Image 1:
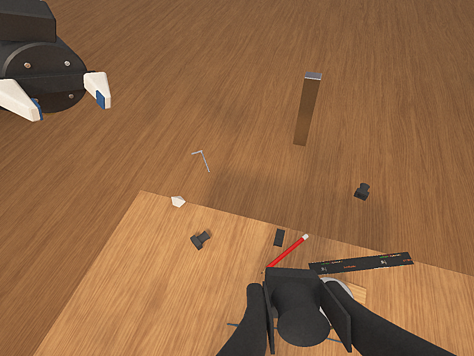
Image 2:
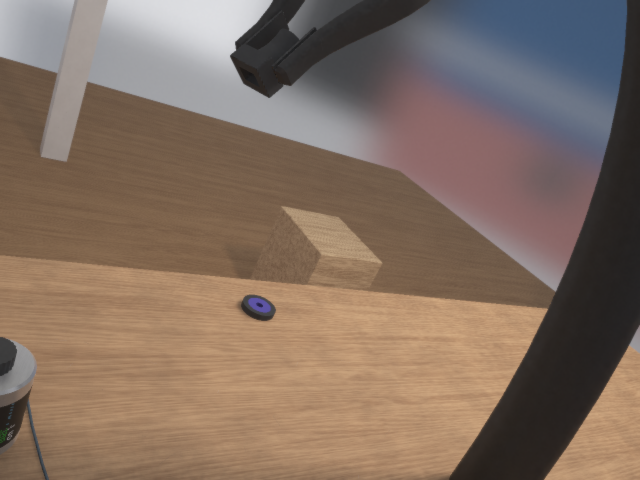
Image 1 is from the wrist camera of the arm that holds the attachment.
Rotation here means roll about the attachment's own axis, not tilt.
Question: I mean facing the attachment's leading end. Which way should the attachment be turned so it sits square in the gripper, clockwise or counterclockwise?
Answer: Clockwise
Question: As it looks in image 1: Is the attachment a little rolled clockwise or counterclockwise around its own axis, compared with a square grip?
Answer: Clockwise
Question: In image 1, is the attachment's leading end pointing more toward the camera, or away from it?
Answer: Away
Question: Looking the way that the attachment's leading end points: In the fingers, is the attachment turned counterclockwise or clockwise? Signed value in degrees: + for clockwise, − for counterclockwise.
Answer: 5
